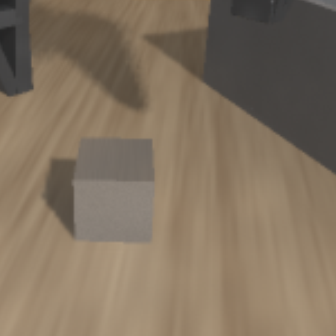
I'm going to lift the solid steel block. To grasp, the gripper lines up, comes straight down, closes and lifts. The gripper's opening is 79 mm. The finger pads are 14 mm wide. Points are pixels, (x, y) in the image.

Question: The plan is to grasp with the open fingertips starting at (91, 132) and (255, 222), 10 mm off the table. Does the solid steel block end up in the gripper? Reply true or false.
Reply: false
